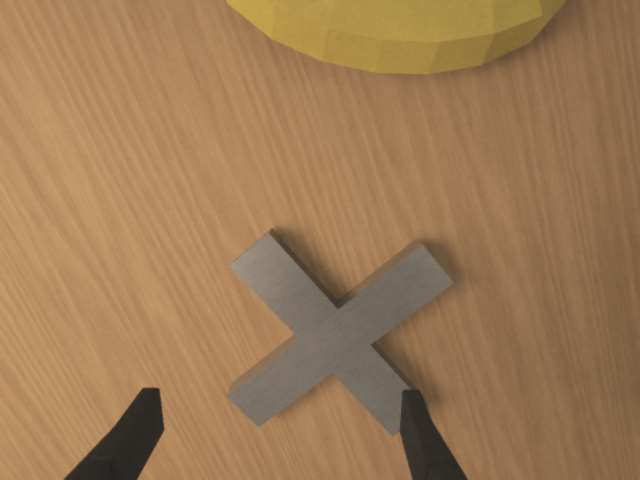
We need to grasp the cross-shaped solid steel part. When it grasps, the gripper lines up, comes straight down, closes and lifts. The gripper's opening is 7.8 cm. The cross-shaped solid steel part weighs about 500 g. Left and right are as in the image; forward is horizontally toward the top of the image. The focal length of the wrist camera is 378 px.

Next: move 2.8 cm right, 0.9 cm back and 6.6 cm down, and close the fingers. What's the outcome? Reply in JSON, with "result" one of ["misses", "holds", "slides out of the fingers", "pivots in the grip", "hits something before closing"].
{"result": "holds"}

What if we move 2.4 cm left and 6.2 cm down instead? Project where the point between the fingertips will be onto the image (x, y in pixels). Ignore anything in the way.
(245, 322)

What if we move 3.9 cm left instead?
(161, 409)

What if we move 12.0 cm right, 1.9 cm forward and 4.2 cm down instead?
(577, 306)

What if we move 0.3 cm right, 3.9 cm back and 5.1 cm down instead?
(301, 406)
